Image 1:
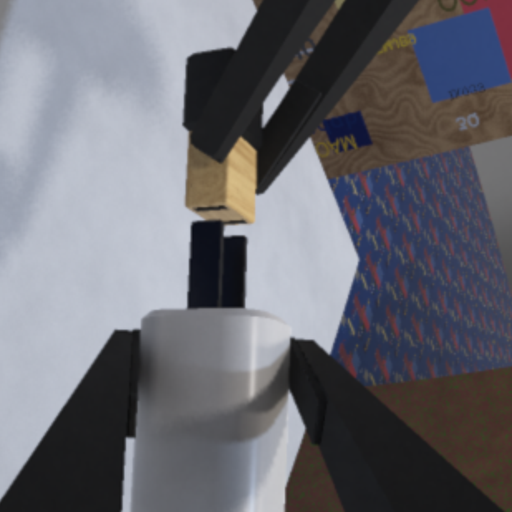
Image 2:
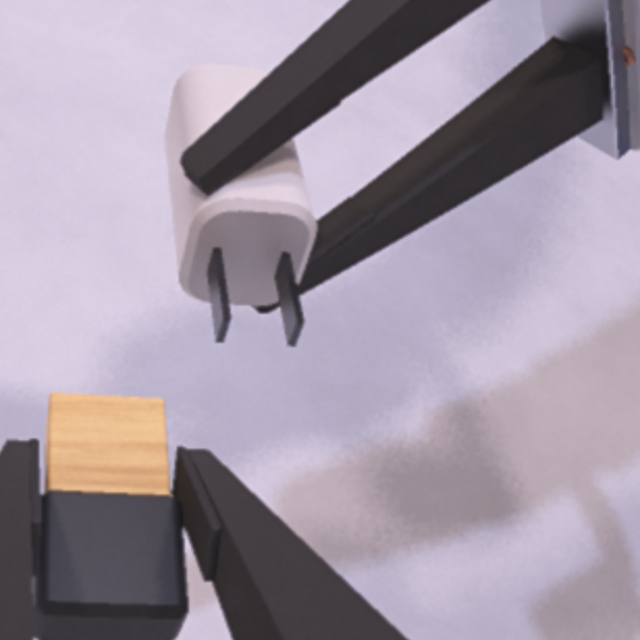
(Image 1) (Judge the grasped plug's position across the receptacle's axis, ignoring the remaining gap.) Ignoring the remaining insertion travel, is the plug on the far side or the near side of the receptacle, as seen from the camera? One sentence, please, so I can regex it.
It is on the near side.
